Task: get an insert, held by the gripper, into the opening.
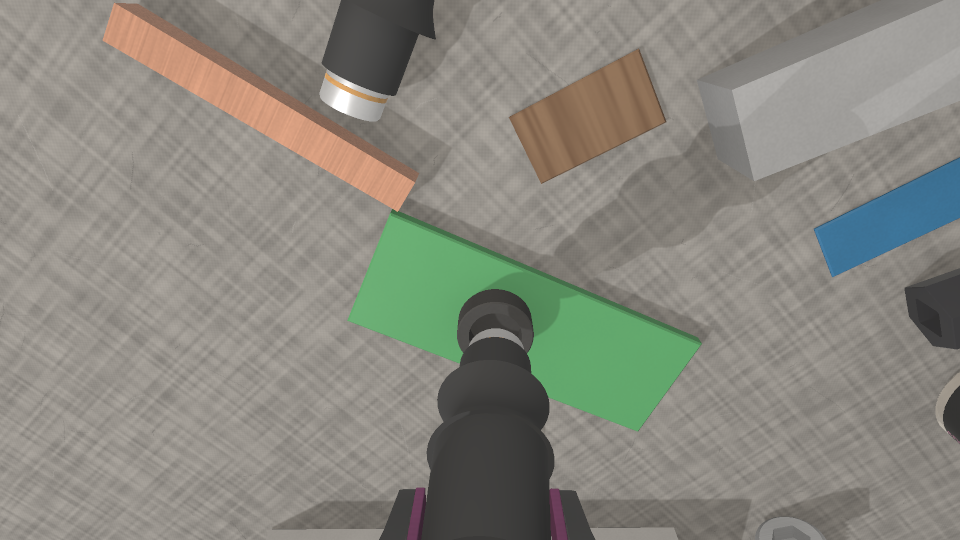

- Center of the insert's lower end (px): (496,351)
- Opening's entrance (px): (495,336)
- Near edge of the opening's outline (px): (494,313)
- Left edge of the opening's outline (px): (468,337)
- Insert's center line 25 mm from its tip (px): (493,406)
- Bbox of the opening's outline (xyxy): [468, 313, 521, 359]
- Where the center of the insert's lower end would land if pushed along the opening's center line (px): (495,330)
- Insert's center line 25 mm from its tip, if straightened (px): (497,406)
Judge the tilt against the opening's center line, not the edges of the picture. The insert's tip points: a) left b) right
b
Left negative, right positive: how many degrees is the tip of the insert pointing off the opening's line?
2°
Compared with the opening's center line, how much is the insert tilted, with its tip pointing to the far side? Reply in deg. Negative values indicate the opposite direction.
0
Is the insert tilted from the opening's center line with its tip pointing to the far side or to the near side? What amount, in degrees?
0 degrees
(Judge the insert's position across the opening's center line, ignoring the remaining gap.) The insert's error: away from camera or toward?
Toward the camera.
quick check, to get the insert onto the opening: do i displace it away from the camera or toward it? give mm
away from the camera, 2.1 mm
